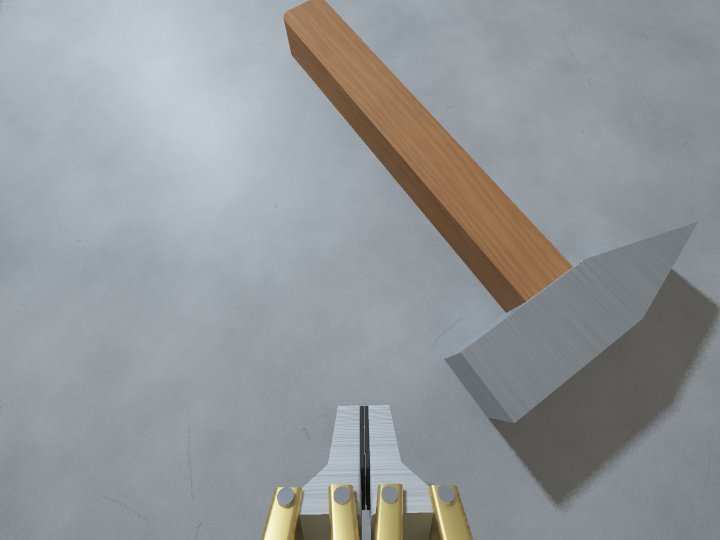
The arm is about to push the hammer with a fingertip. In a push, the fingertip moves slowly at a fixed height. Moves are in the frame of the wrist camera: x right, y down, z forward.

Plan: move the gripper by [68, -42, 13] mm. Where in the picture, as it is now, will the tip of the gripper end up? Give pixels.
[535, 308]

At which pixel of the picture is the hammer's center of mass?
[540, 299]

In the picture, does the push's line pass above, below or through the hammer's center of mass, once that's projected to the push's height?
Through it

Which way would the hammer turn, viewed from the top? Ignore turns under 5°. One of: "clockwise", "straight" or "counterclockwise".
straight
